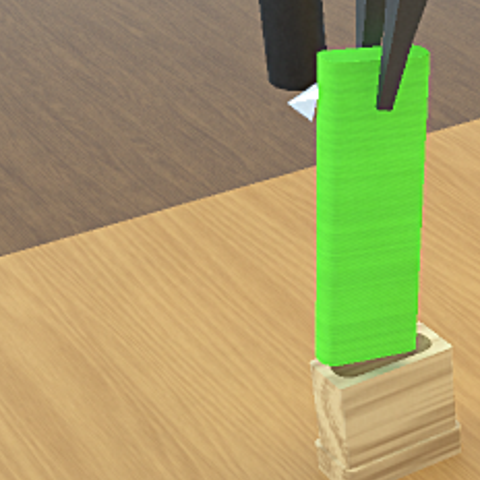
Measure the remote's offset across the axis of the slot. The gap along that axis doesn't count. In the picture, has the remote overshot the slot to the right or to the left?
It has overshot to the left.

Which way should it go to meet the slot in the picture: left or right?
Right

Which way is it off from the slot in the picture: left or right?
Left

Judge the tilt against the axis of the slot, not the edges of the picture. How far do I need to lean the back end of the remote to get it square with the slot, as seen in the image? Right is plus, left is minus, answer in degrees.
-6°

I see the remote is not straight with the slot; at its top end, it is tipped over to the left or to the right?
It is tipped to the right.

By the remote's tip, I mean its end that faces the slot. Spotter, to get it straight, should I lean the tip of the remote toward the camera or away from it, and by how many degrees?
Away from the camera, 4°

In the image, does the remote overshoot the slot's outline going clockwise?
Yes.

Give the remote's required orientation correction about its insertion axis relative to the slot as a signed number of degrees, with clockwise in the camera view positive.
-4°

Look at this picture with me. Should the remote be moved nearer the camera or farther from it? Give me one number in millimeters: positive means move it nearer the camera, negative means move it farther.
-13.9 mm
